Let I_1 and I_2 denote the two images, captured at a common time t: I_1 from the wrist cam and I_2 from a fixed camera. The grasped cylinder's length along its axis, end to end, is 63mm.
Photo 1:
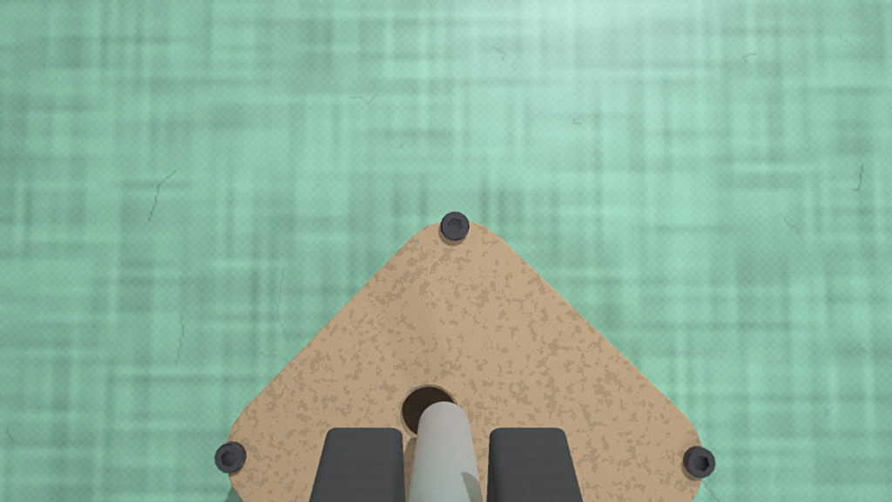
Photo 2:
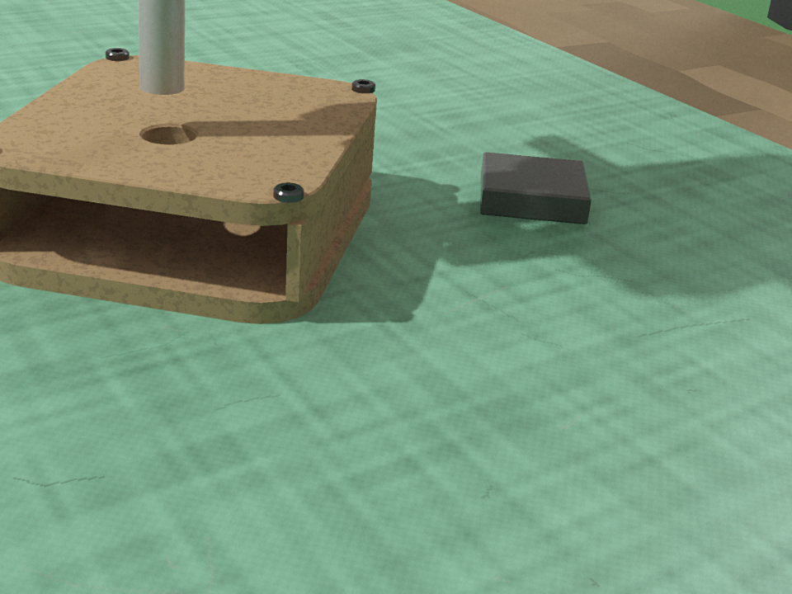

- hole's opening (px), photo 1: (428, 415)
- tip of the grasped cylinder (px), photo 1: (444, 427)
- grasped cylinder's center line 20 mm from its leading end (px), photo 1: (444, 460)
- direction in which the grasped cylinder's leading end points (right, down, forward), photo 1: [-0.01, 0.02, 1.00]
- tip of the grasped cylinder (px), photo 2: (162, 87)
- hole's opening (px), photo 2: (169, 133)
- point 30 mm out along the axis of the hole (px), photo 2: (165, 9)
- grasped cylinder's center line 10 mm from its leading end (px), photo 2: (162, 46)
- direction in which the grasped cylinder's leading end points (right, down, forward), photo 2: [-0.09, 0.88, 0.46]
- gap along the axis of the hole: 10.4 mm
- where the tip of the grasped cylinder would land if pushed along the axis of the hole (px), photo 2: (163, 128)
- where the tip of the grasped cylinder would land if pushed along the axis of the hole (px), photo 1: (444, 415)

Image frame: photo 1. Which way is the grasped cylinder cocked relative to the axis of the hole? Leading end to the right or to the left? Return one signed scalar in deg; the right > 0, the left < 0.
0

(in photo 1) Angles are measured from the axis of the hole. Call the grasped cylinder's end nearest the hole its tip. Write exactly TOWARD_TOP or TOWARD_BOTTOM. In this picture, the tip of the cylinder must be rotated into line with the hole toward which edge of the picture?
TOWARD_BOTTOM
